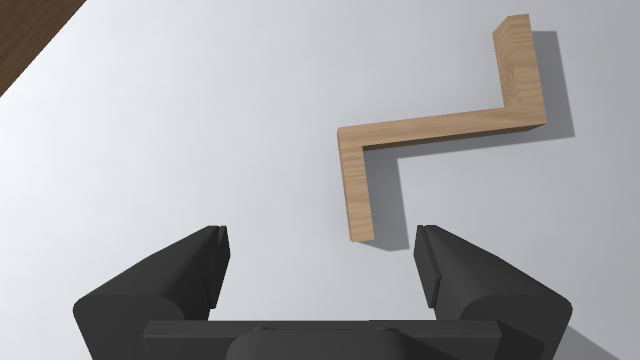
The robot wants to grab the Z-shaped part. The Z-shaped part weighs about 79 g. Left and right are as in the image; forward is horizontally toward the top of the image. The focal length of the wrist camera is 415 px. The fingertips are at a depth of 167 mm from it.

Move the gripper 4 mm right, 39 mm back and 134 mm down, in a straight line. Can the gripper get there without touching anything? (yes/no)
yes

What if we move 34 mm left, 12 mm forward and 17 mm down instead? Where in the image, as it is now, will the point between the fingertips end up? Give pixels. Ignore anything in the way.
(244, 210)

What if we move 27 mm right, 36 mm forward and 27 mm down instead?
(379, 159)
